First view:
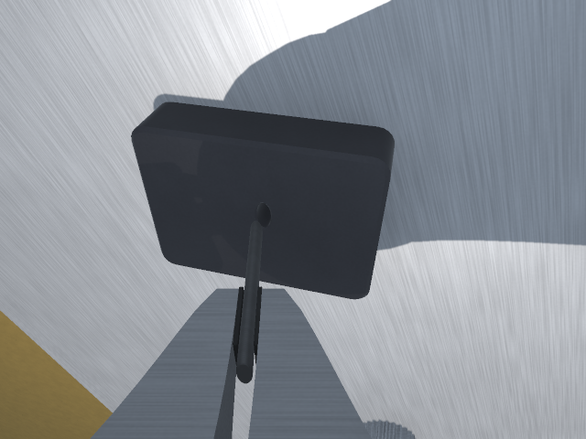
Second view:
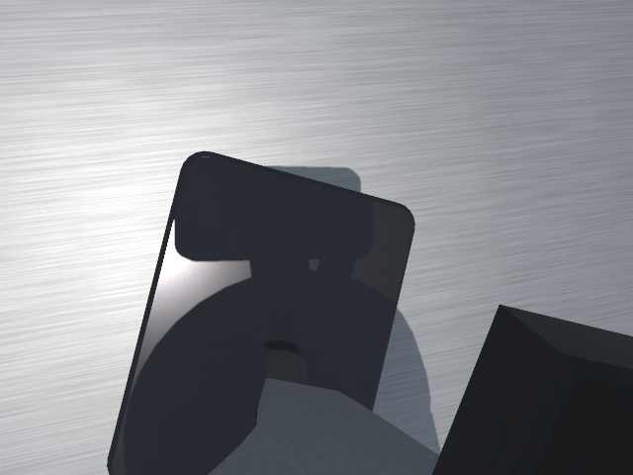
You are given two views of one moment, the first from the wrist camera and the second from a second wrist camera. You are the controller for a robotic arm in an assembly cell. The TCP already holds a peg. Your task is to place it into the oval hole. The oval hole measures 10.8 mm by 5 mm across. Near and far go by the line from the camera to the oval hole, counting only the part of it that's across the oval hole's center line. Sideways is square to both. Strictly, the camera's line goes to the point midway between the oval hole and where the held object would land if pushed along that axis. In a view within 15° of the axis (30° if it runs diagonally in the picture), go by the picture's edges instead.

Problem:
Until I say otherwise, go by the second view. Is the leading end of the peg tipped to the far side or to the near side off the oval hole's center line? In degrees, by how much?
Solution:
Near side, 9.8°

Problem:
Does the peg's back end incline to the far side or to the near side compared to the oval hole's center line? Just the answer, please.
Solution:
Far side

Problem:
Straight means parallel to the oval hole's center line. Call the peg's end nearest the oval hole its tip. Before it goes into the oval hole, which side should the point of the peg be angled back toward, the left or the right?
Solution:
It should be angled back toward the left.

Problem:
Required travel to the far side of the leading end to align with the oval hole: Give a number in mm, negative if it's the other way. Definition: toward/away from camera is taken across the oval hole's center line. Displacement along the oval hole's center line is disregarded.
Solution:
0.7

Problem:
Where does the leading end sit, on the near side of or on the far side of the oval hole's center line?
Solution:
Near side
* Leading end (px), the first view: (256, 231)
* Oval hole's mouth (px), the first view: (263, 216)
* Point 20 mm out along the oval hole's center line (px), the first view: (244, 257)
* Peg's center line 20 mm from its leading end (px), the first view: (252, 278)
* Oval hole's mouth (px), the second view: (283, 351)
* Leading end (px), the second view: (284, 358)
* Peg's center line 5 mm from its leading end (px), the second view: (285, 369)
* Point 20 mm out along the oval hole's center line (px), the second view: (296, 377)
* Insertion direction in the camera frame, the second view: [-0.21, -0.01, 0.98]
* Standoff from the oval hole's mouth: 6.9 mm
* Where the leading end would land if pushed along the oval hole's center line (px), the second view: (280, 350)
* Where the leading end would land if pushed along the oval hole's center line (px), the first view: (262, 217)

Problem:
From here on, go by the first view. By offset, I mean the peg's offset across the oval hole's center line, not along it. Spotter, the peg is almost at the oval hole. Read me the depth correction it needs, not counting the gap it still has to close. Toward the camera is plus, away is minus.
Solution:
+0.8 mm

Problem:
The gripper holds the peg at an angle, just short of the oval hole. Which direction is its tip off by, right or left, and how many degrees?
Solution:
Left, 13.8 degrees

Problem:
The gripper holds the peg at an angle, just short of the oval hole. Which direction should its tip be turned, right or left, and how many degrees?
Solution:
Right, 13.8 degrees
